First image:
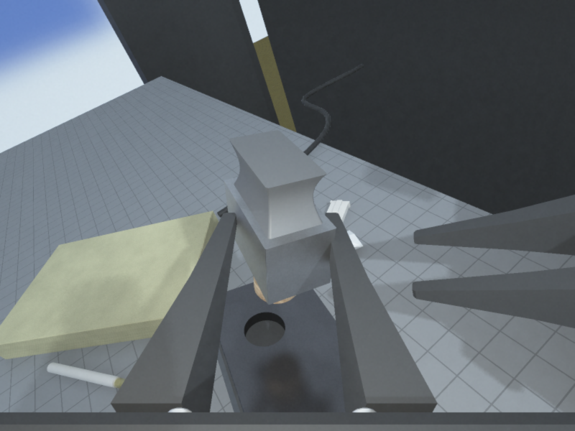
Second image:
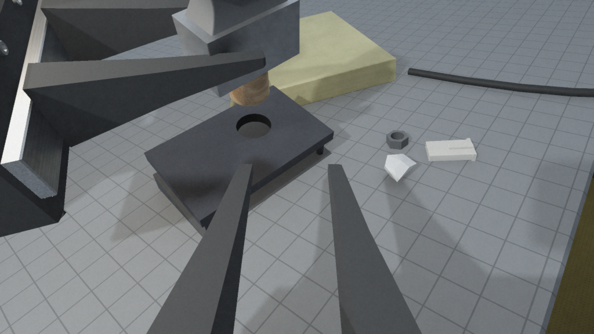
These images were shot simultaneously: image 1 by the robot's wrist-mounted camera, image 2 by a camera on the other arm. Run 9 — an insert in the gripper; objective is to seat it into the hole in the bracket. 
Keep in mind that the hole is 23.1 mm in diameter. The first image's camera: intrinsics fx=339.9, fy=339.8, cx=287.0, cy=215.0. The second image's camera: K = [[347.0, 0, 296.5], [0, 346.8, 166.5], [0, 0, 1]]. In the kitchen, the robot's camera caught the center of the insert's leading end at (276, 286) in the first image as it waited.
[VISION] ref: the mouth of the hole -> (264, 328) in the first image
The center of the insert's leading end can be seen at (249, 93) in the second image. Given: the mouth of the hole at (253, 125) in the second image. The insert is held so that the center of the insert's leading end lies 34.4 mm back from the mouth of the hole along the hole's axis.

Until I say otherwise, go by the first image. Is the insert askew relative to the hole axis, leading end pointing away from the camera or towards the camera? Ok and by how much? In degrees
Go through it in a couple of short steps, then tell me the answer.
If it were straight, the insert would be seen about 44° from end-on
It's seen about 42° from end-on
Its back end leans 44 - 42 = 2° towards the camera, so its leading end points away from the camera
=> Away, 2°

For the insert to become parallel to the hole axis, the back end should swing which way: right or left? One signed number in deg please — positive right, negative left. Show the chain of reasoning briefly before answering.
Leading end at (276, 286)
50 mm back along its center line: (274, 203)
If it were straight, that would be at (270, 200)
The difference has a component of 3.9 px right
At about 2.44 px/mm, that's 3.9 / 2.44 = 1.6 mm
Its back end leans asin(1.6 / 50) = 2° that way, so its leading end points left
=> -2

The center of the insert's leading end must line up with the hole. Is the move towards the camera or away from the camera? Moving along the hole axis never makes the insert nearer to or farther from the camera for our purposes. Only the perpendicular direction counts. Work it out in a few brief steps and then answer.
The first image: leading end at (276, 286), hole at (264, 328)
The second image: leading end at (249, 93), hole at (253, 125)
Let g be the gap along the axis, d the offset away from the first image's camera, and s the offset to the right in the first image
s ≈ 8.5 mm
In the first image it looks 18.7 mm out along the axis: 0.62 g + 0.79 d - 0.03 s = 18.7
In the second image it looks -0.4 mm across the axis (right is positive): 0.96 d + 0.28 s = -0.4
Solving: g = 34.3 mm, d = -2.9 mm
=> Away

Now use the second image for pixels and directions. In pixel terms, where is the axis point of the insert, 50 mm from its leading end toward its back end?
(237, 8)

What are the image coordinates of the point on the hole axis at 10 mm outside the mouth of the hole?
(252, 114)

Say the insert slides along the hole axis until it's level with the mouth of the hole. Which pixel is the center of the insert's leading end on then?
(254, 135)

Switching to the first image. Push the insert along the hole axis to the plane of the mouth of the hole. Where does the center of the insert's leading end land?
(280, 330)
